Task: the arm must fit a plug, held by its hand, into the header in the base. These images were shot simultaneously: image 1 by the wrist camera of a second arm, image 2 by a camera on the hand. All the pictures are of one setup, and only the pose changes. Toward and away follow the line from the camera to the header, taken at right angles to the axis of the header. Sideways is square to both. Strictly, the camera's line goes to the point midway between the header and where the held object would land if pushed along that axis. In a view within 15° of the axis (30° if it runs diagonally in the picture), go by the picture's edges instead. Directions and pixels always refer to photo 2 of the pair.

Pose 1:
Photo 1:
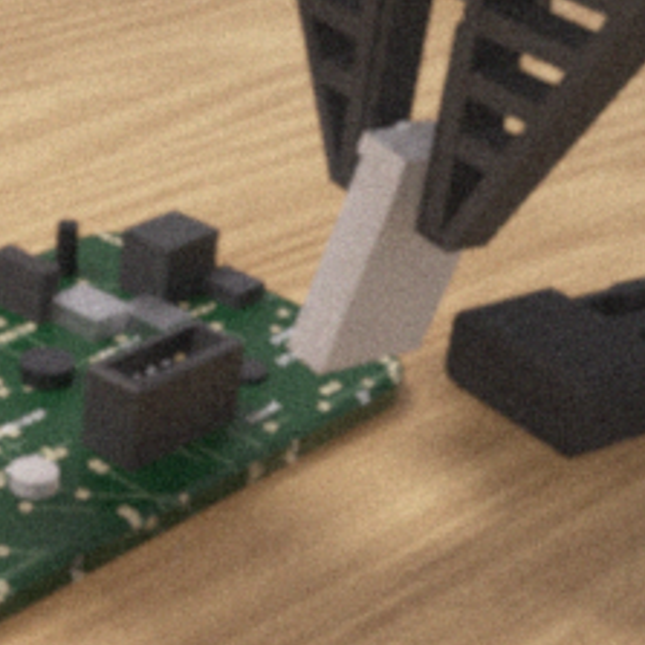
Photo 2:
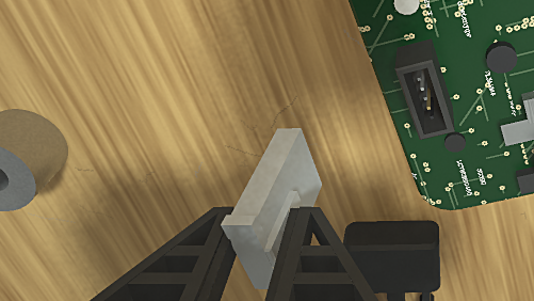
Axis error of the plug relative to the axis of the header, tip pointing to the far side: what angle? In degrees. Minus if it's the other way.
-10
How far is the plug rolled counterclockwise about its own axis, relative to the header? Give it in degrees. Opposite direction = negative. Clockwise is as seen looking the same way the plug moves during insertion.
-7
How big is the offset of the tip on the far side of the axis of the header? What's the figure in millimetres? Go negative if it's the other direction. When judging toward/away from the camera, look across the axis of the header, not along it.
10.5
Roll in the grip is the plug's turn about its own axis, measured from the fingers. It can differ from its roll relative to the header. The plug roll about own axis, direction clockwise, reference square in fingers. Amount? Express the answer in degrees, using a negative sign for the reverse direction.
-10

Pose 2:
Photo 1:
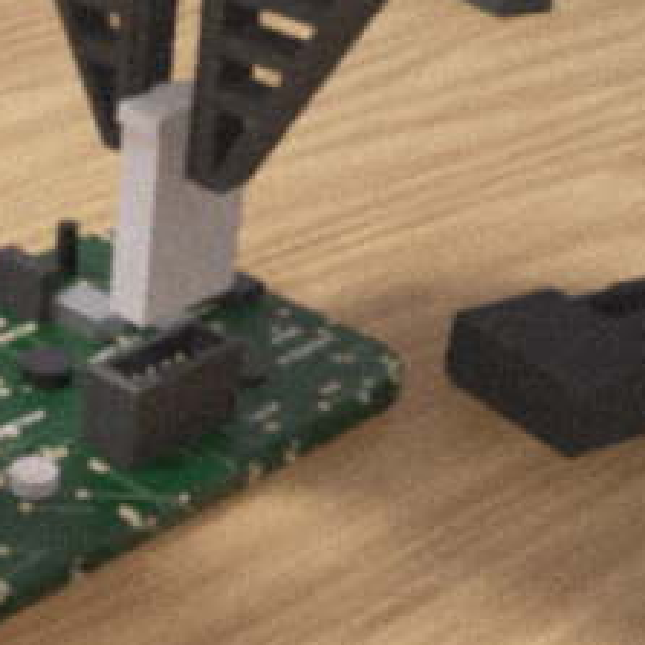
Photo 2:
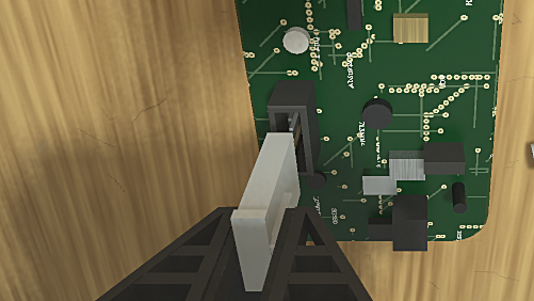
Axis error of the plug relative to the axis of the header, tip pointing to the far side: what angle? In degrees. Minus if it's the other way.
0
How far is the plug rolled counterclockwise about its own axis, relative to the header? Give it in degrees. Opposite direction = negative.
0
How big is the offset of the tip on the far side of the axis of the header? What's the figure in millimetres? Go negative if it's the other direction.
0.0
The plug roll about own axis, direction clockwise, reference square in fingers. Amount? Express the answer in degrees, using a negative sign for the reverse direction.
0

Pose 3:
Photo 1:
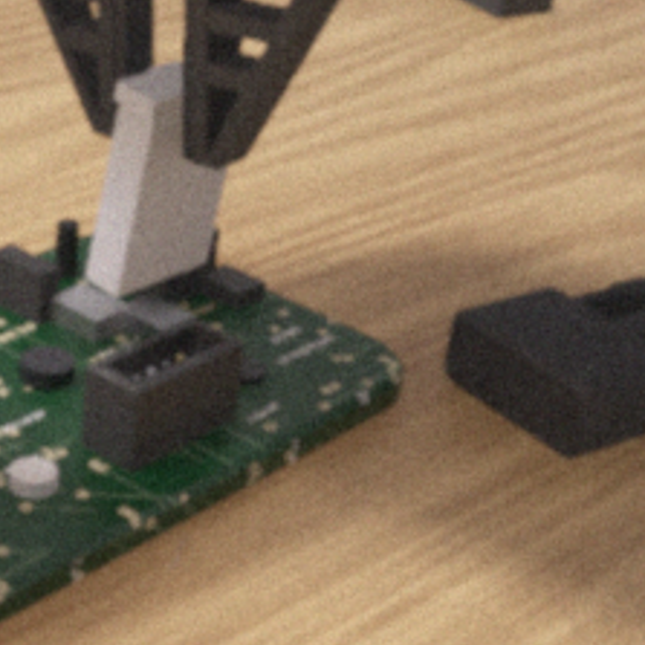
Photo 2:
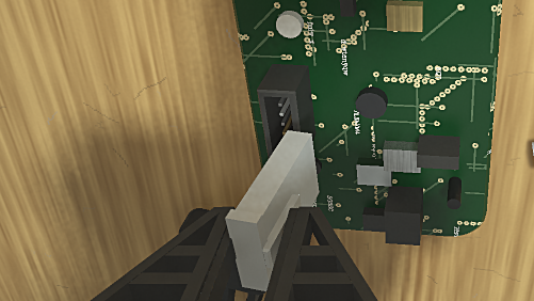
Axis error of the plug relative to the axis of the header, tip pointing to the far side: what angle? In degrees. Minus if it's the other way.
-4
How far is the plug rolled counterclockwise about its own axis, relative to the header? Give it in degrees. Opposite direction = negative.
0
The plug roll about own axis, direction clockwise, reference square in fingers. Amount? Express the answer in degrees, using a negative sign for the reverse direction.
0
